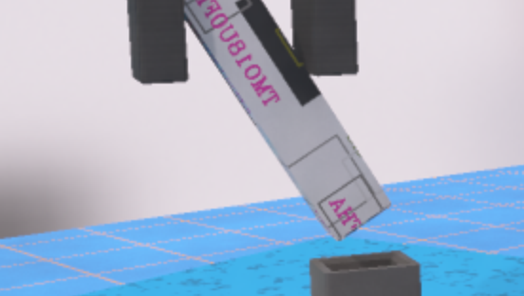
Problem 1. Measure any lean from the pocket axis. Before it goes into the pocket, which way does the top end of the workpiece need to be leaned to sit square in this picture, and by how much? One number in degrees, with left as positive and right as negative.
-29°
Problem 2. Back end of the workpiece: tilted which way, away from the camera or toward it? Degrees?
Toward the camera, 11°
